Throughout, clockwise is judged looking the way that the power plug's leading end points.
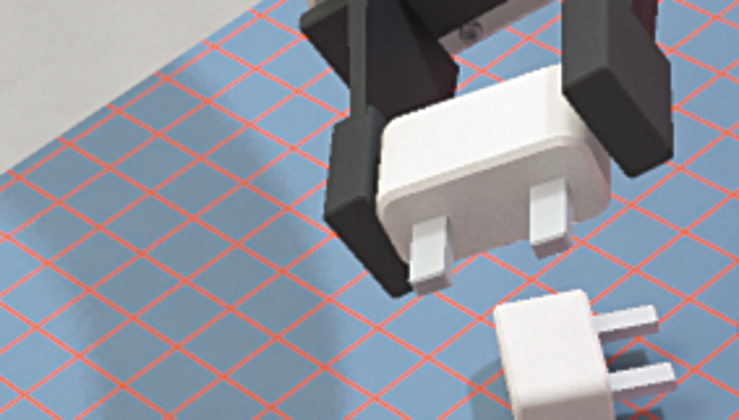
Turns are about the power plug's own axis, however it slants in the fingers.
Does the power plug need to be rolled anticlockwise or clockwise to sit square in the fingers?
clockwise

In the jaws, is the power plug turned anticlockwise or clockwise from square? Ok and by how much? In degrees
10.9 deg anticlockwise
